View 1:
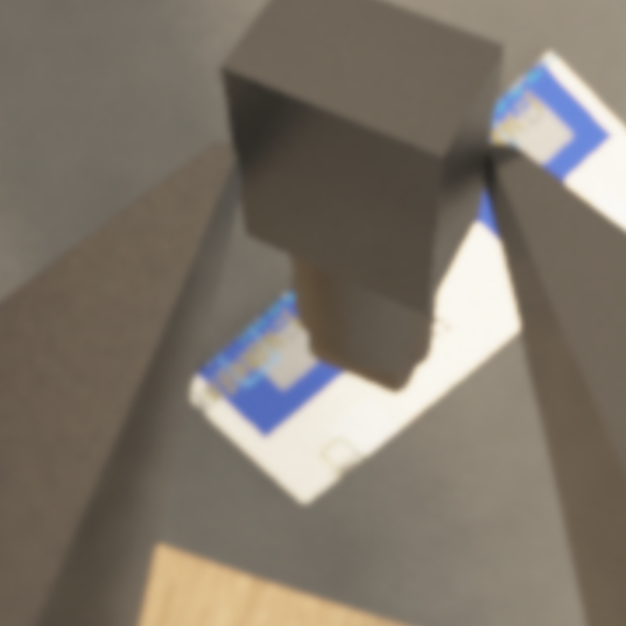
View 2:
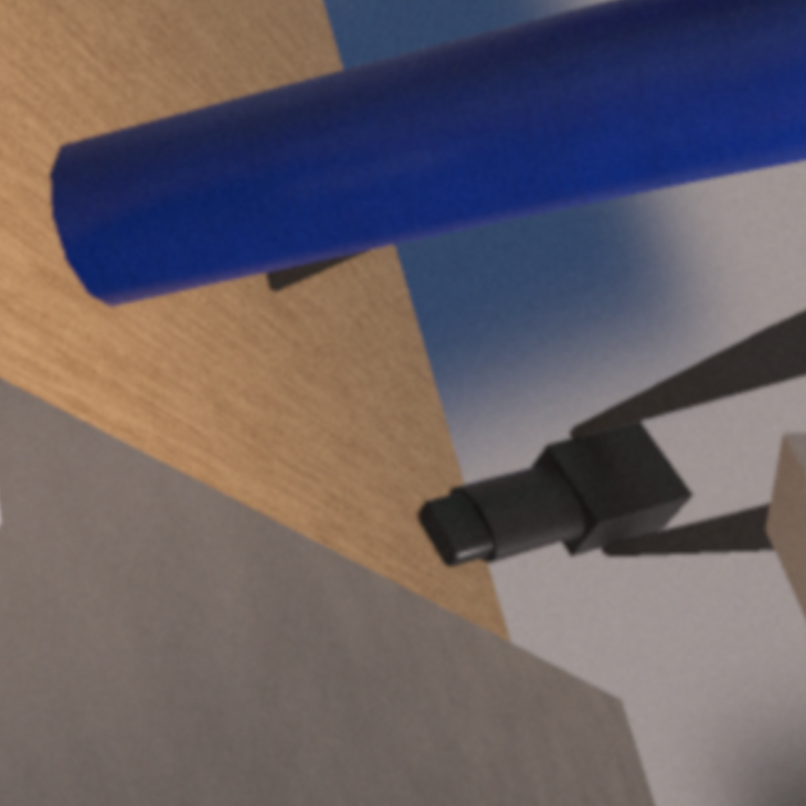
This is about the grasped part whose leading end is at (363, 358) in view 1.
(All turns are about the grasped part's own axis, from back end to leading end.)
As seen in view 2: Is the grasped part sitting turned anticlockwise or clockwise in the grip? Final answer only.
anticlockwise
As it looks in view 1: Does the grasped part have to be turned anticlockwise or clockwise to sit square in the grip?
anticlockwise
